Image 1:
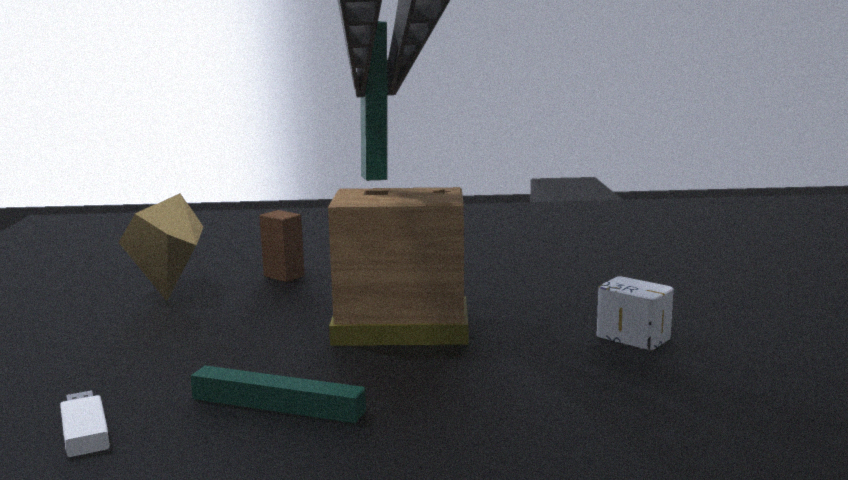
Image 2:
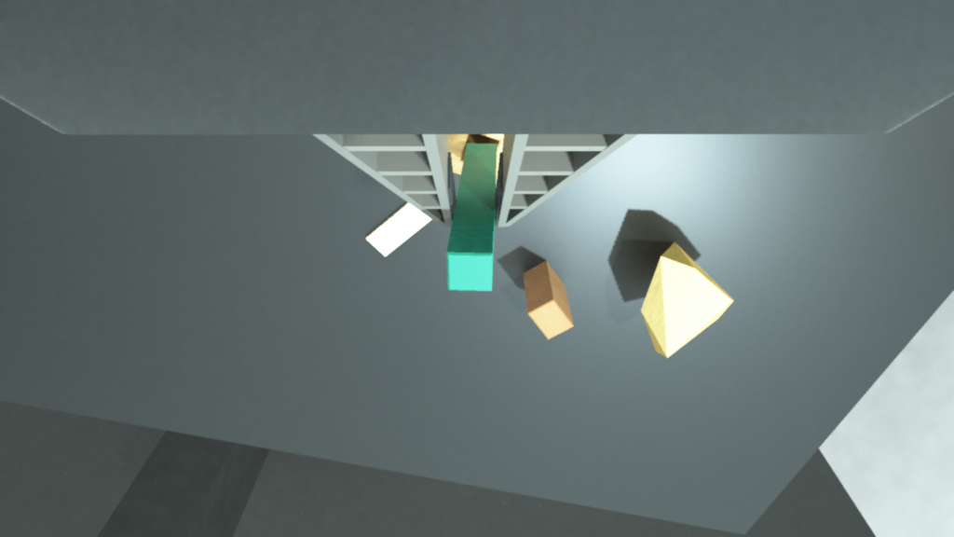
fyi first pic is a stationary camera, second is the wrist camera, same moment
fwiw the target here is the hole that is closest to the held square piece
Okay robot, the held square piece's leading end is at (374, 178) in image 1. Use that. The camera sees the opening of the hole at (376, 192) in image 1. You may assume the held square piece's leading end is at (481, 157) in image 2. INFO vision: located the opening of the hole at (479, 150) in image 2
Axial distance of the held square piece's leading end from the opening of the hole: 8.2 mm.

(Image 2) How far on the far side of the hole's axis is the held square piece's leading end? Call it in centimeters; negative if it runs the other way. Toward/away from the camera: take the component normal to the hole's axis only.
0.01
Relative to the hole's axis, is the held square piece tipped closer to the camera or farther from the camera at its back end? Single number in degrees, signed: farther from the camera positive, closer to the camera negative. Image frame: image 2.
1.3
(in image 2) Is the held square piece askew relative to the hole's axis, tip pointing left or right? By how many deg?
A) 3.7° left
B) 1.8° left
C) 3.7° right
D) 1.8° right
D
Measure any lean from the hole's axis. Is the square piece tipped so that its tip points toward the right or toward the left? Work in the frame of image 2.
Its tip points toward the right.
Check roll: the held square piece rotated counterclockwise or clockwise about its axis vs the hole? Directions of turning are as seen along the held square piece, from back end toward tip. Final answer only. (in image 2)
Counterclockwise
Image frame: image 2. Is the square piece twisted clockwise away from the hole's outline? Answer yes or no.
No
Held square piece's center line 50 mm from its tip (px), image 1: (373, 92)
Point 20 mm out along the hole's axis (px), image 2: (479, 167)
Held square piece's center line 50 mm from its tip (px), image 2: (476, 210)
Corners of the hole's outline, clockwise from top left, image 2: (469, 131), (499, 141), (489, 169), (460, 160)
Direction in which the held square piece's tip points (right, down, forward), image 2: [0.05, -0.54, 0.84]
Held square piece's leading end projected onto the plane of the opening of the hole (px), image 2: (482, 151)
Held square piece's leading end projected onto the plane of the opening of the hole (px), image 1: (374, 192)
